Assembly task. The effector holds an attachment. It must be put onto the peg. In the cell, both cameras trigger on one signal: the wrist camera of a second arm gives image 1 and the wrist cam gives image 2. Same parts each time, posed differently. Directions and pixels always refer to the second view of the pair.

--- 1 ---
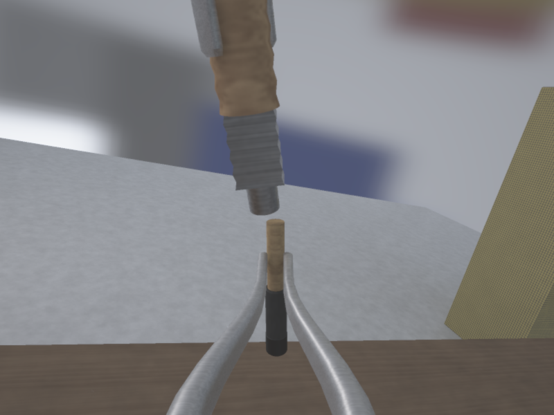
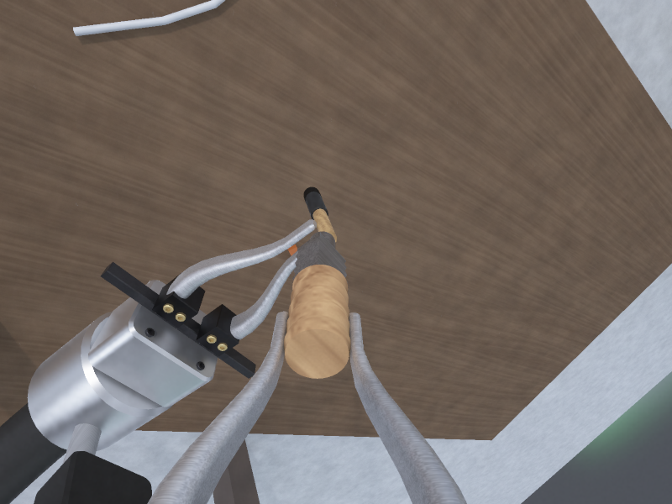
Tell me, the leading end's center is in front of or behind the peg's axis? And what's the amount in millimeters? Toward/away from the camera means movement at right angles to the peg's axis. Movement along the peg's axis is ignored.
2.8 mm in front
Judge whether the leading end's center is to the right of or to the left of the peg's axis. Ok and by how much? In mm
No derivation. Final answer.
3.5 mm left
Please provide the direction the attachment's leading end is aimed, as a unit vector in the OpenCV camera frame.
[-0.01, -0.47, 0.88]
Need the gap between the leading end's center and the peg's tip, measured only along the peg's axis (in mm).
6.2

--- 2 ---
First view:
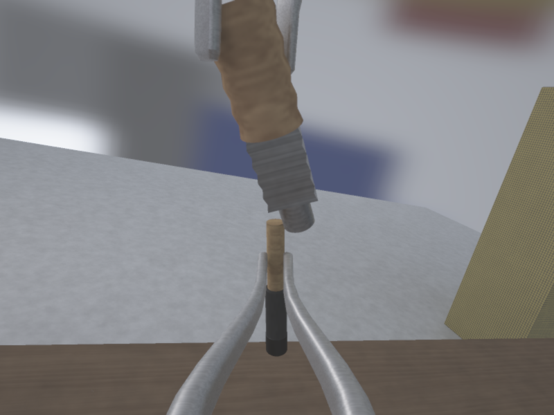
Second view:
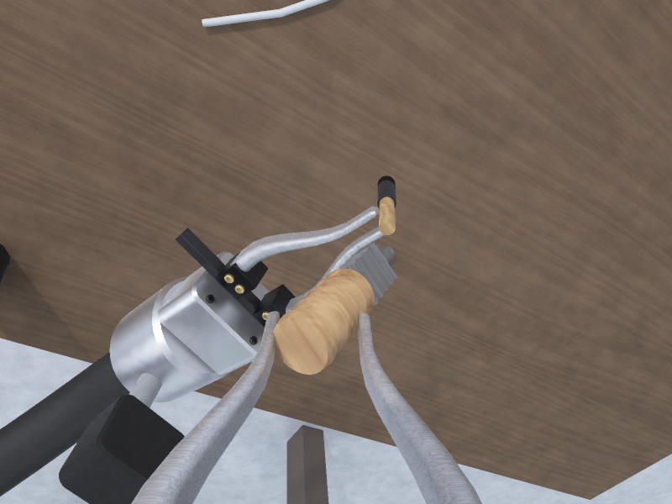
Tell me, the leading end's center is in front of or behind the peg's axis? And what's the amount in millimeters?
12.4 mm behind
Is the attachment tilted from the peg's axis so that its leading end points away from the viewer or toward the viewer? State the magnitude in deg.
4 deg away
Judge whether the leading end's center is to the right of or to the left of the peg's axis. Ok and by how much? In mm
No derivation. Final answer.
1.8 mm left
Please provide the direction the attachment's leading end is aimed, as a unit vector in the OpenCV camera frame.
[0.43, -0.36, 0.83]
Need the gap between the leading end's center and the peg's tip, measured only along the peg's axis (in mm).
2.6

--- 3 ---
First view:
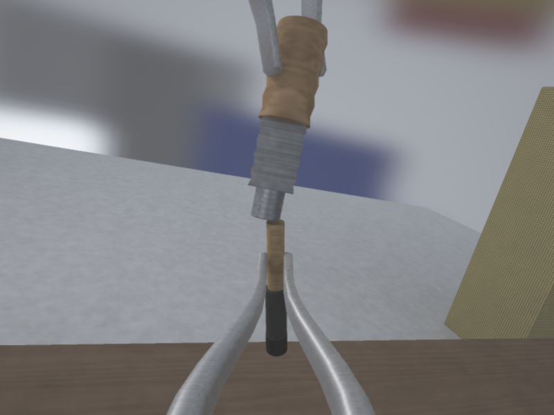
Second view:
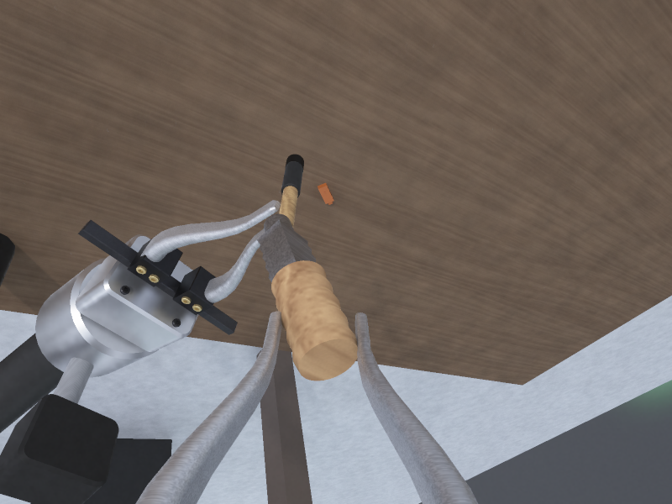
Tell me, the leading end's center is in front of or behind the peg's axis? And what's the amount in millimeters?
1.9 mm in front
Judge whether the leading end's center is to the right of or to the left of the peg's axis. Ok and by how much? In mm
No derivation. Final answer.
3.5 mm left
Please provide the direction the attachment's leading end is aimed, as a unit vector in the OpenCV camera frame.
[-0.32, -0.60, 0.74]
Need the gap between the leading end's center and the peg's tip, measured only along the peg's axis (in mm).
1.9

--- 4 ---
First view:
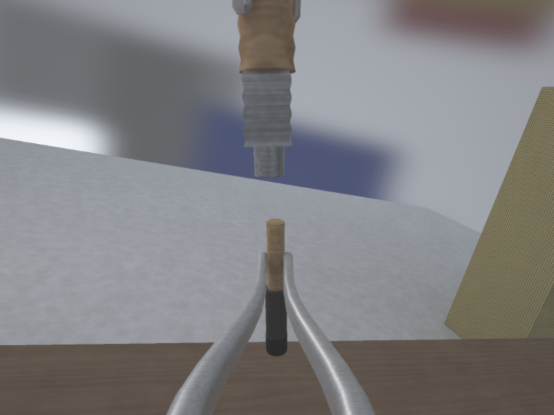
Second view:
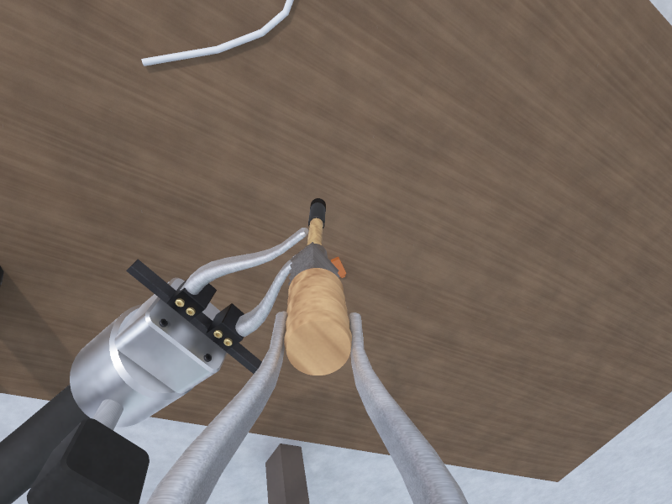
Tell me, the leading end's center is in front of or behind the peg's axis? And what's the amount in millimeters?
3.5 mm in front
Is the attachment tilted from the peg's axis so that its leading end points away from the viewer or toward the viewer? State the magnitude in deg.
4 deg away
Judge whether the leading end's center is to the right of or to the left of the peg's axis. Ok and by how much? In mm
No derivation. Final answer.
0.5 mm right
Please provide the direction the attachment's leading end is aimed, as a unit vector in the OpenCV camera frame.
[-0.07, -0.36, 0.93]
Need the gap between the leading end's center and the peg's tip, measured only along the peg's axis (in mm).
18.0
